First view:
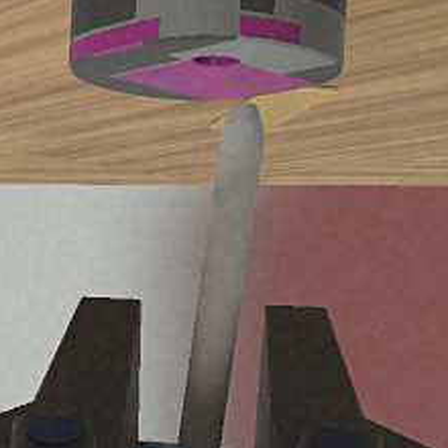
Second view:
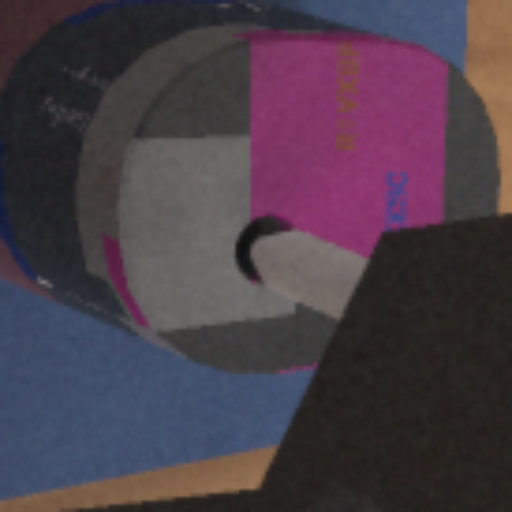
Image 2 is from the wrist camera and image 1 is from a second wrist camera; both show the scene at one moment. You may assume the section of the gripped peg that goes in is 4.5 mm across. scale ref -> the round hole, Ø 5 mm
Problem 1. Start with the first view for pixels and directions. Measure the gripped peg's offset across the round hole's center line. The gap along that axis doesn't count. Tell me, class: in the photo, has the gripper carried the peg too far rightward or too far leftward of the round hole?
It has carried it too far rightward.
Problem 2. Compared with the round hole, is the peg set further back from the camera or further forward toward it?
Further forward
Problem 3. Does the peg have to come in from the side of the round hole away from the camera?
No
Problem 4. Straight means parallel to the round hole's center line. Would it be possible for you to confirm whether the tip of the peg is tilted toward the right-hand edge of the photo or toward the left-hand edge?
It is tilted toward the right-hand edge.
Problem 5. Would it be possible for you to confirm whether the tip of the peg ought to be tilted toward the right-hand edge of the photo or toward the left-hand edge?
It ought to be tilted toward the left-hand edge.
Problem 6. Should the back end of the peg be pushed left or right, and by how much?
Right, 5°
